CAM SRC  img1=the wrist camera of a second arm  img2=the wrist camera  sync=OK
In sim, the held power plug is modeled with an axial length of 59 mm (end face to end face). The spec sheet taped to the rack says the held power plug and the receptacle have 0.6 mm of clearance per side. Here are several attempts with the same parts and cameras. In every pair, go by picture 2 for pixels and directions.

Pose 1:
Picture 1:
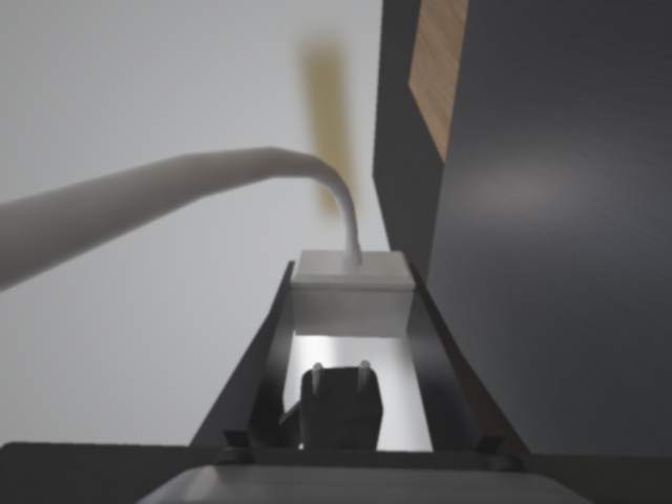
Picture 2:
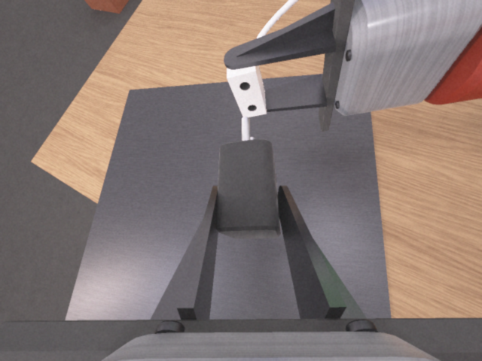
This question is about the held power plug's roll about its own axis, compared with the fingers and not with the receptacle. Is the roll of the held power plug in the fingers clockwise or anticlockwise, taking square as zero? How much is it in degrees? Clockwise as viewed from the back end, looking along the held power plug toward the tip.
anticlockwise, 12°
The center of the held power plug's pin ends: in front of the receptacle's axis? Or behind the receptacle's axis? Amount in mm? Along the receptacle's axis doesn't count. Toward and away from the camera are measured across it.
in front, 2.0 mm
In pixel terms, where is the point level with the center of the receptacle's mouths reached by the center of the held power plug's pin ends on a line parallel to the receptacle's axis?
(248, 95)
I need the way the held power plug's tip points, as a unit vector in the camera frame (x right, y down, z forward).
[-0.01, -0.92, 0.40]

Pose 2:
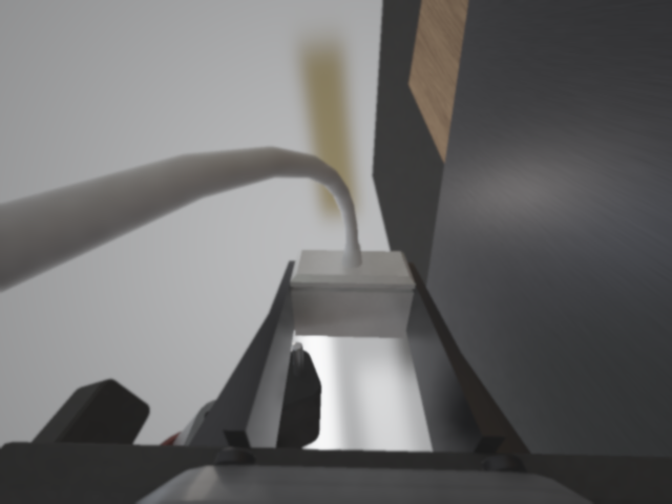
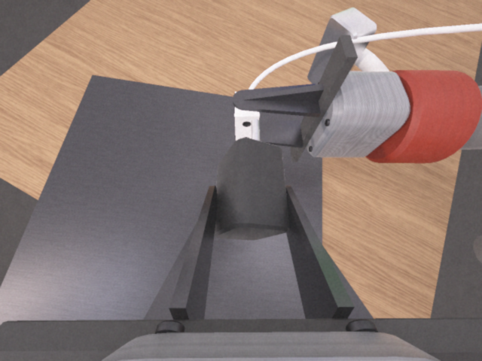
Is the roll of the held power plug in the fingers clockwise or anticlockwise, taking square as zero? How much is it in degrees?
clockwise, 24°
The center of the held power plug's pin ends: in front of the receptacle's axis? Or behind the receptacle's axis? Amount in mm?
in front, 28.6 mm
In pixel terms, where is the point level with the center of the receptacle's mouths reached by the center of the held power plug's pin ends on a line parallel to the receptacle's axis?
(247, 104)
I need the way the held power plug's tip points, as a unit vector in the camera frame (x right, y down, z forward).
[0.01, -0.90, 0.43]

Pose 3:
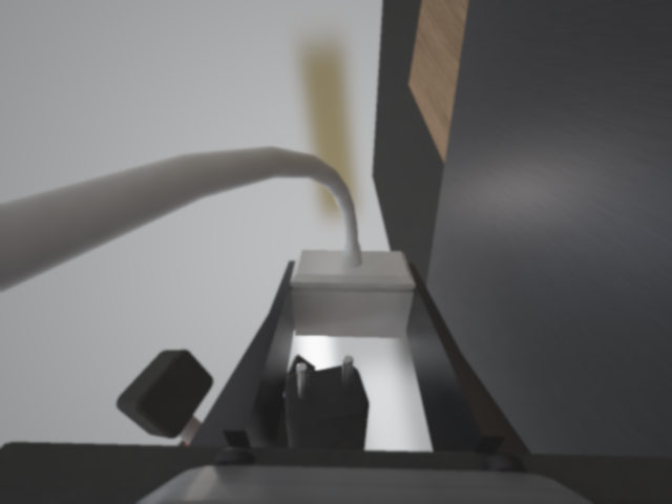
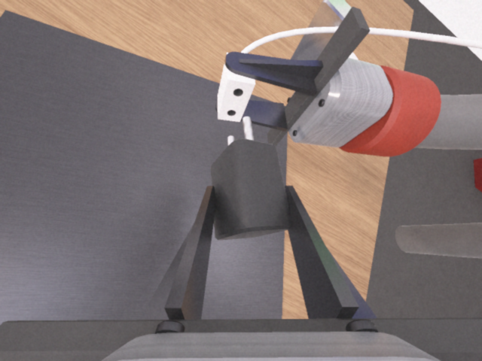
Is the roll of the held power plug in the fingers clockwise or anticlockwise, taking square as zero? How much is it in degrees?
clockwise, 29°
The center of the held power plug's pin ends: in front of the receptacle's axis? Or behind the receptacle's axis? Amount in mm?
in front, 8.6 mm
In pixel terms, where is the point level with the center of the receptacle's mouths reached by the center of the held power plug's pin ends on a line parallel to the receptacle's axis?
(236, 93)
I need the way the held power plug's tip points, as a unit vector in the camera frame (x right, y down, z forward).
[-0.11, -0.92, 0.37]

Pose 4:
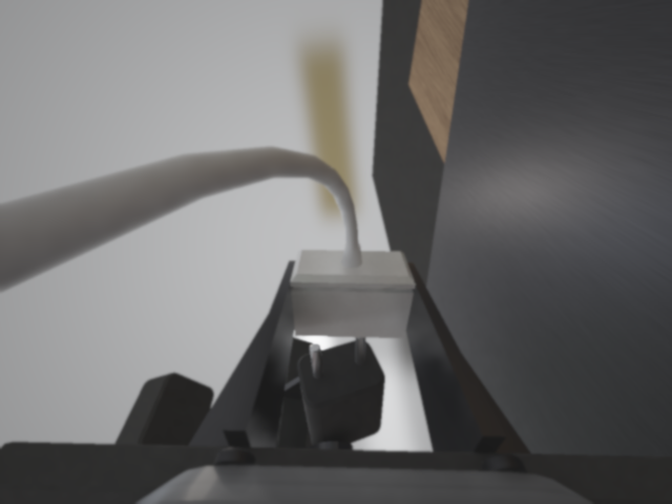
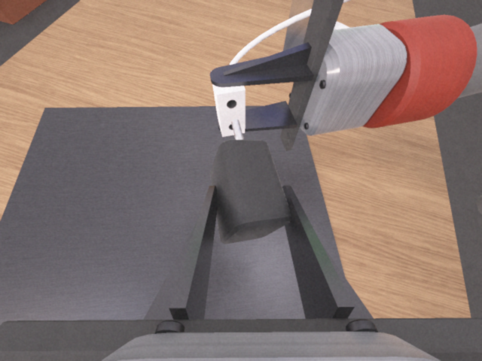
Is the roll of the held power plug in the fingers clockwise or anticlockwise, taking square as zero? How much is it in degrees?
clockwise, 18°
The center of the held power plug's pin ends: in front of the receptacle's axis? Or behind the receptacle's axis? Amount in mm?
in front, 4.1 mm
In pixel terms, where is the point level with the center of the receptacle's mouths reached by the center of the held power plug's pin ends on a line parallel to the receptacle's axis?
(225, 113)
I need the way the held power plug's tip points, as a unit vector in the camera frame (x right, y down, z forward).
[-0.20, -0.87, 0.44]

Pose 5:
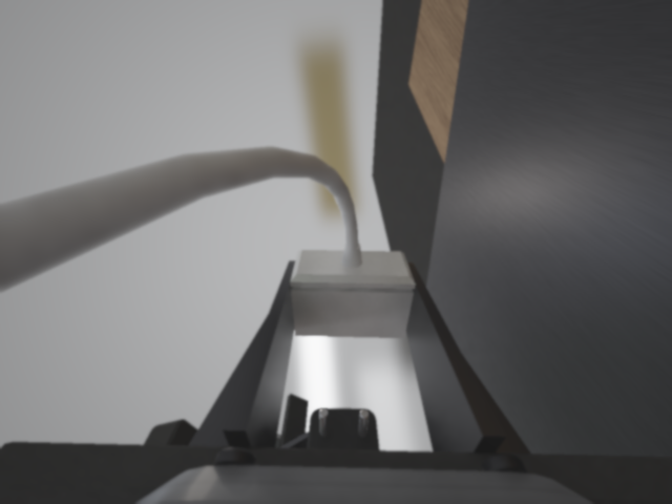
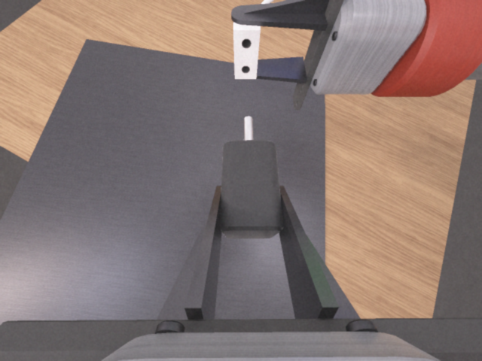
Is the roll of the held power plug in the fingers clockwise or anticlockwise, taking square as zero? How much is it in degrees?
0°
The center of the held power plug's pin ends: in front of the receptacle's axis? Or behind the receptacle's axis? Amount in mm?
0.0 mm
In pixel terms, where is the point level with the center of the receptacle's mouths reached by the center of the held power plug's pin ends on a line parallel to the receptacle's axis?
(246, 57)
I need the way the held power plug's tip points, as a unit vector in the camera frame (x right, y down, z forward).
[-0.01, -0.92, 0.40]
